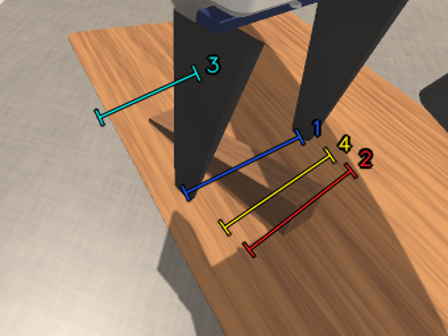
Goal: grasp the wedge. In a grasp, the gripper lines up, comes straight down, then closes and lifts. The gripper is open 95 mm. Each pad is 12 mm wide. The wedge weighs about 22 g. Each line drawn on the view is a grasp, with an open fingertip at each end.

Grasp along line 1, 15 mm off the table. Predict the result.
It's held firmly, and lifts cleanly.
